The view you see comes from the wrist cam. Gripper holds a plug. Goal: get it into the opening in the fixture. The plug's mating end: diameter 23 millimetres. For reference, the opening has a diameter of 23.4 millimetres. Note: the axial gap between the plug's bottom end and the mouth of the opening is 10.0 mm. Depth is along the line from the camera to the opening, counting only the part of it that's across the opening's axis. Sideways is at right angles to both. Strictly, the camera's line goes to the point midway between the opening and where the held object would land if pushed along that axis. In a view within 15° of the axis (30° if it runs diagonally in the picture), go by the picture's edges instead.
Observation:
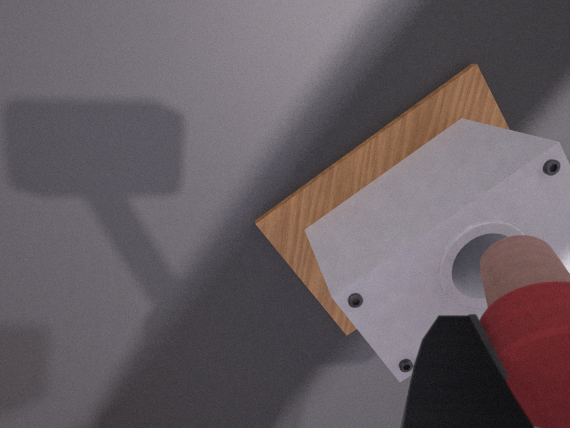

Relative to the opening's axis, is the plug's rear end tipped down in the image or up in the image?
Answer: Down
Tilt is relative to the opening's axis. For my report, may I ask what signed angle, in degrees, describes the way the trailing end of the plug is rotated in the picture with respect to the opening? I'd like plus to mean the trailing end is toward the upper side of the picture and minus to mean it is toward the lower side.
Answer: -19°
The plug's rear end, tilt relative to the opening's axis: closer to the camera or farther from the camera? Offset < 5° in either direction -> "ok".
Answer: Closer
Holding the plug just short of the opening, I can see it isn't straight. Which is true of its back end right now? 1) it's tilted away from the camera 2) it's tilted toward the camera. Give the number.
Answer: 2
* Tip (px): [516, 264]
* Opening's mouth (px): [486, 266]
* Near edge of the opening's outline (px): [461, 248]
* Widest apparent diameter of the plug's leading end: 77 px
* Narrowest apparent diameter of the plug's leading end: 56 px
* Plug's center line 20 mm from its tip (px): [536, 309]
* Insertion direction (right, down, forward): [-0.11, -0.33, 0.94]
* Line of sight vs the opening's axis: 40°
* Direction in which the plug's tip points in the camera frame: [0.19, -0.49, 0.85]
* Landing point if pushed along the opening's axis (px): [497, 250]
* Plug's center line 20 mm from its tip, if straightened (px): [564, 298]
